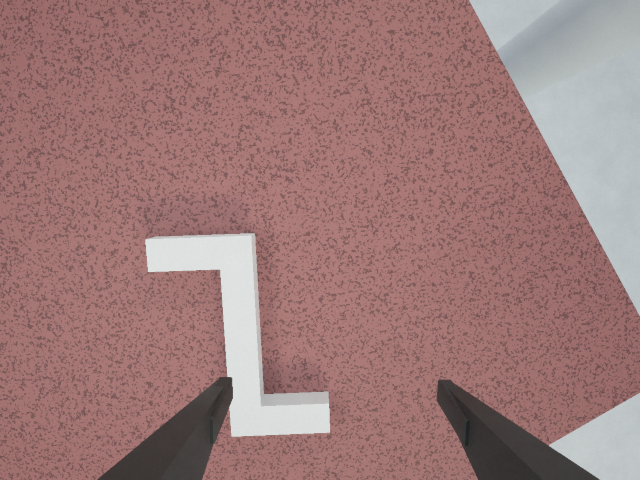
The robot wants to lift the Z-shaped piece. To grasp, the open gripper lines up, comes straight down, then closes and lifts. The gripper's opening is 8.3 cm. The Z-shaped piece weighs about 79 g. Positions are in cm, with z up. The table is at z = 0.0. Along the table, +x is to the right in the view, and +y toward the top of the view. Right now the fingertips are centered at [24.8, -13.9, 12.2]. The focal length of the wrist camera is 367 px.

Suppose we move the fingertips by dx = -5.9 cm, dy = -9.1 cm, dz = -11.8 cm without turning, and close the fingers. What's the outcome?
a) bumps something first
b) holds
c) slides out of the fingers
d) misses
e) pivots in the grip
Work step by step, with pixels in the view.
Open fingertips: [191, 422] and [302, 423]
Their height above the table: 0.4 cm
Way in: a finger hits the Z-shaped piece at [309, 428].
Answer: a
